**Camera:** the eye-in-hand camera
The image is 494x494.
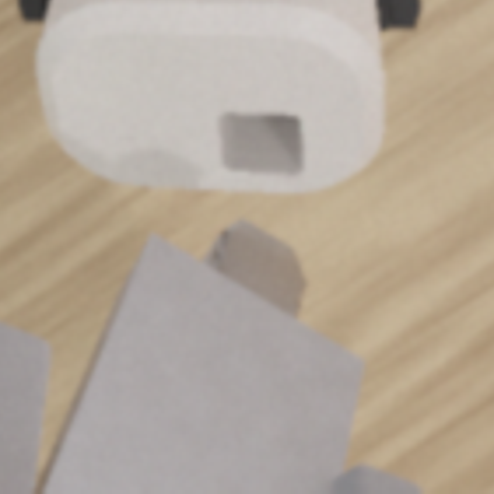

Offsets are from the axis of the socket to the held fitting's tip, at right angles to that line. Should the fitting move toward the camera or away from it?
away
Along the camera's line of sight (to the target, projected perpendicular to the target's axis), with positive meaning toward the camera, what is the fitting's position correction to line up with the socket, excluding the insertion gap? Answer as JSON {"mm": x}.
{"mm": -3.5}
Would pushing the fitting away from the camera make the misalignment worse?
No
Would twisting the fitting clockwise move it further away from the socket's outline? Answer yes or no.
Yes
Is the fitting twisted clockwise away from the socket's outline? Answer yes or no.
Yes
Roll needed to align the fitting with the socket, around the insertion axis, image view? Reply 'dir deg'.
ccw 24
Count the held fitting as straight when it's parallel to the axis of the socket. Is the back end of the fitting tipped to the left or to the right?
left
